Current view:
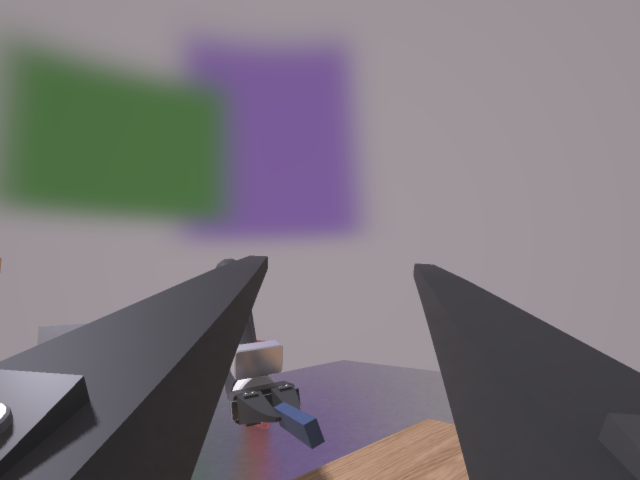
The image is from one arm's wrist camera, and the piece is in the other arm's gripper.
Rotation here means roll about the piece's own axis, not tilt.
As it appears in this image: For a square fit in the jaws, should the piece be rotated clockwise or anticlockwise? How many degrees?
clockwise, 14.2°
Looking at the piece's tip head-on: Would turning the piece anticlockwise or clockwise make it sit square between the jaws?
clockwise
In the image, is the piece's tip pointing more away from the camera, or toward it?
toward
